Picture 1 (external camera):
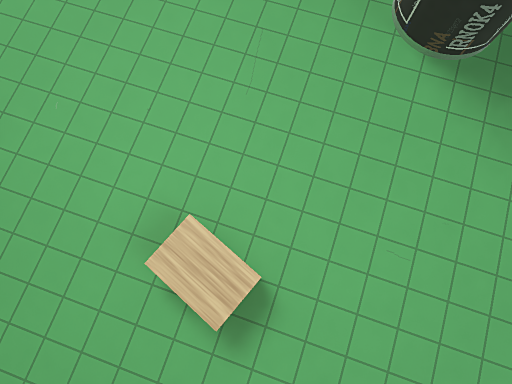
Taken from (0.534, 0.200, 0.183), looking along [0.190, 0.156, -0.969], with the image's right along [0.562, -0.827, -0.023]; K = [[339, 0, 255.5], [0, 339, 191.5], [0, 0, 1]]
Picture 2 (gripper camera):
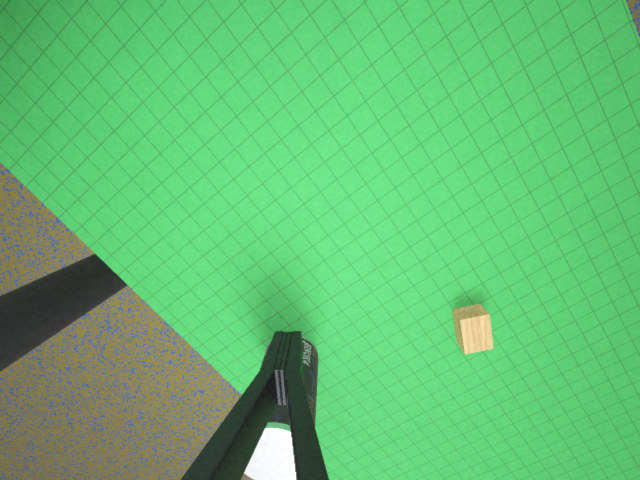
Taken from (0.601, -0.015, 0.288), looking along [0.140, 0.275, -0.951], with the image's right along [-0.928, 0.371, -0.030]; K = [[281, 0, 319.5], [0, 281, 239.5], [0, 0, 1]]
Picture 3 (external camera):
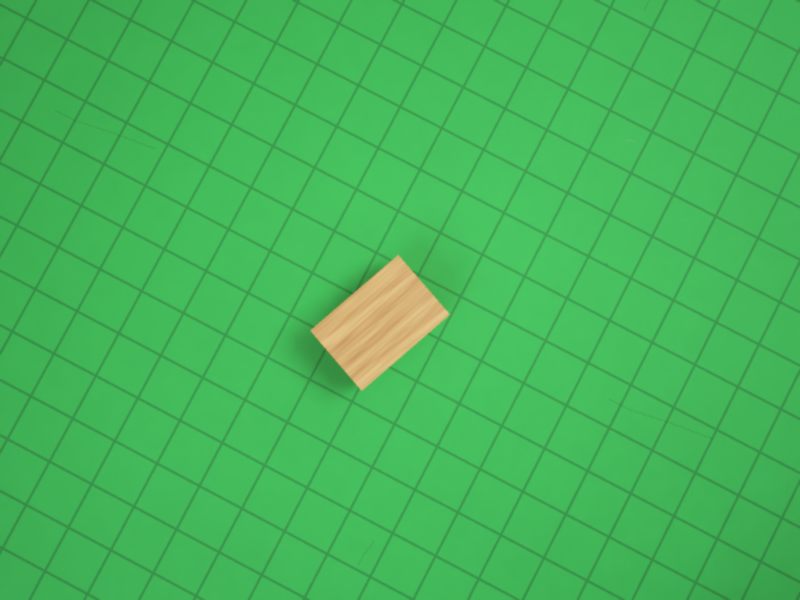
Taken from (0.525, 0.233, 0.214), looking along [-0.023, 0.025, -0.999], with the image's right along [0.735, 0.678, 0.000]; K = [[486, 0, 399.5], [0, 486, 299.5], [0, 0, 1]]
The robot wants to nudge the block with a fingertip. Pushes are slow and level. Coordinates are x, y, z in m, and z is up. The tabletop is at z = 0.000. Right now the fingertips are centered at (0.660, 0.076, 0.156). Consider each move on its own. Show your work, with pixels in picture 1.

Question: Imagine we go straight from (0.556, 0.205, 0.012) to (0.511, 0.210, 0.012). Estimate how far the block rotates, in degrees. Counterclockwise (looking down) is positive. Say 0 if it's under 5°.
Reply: Center of mass: (206, 270)
Path: (281, 235) to (221, 306)
Looking along the push, its line passes 0.017 m left of the center of mass.
Pushing on the left turns it clockwise.
Answer: -54

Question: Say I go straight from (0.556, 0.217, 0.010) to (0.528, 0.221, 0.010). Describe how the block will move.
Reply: Center of mass: (206, 270)
Path: (260, 221) to (224, 263)
Looking along the push, its line passes 0.005 m left of the center of mass.
Pushing on the left turns it clockwise.
Answer: It slides, and turns clockwise by about 15° (seen from above).

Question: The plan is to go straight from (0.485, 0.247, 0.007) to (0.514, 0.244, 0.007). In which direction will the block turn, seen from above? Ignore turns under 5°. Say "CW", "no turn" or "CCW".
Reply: Center of mass: (206, 270)
Path: (131, 306) to (172, 260)
Looking along the push, its line passes 0.017 m left of the center of mass.
Pushing on the left turns it clockwise.
Answer: CW

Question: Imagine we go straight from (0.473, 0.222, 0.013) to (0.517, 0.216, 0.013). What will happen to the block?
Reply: Center of mass: (206, 270)
Path: (152, 363) to (217, 287)
Looking along the push, its line passes 0.010 m right of the center of mass.
Pushing on the right turns it counterclockwise.
Answer: It slides, and turns counterclockwise by about 20° (seen from above).
